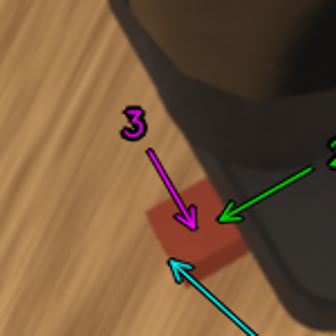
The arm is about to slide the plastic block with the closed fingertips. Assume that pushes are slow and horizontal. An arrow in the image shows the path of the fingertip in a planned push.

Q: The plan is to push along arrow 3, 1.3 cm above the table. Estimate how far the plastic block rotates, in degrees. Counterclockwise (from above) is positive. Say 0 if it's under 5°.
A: 0

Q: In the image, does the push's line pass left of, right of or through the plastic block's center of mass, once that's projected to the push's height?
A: Through it

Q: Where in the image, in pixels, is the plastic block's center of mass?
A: [198, 233]

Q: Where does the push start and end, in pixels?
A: From [149, 151] to [193, 227]
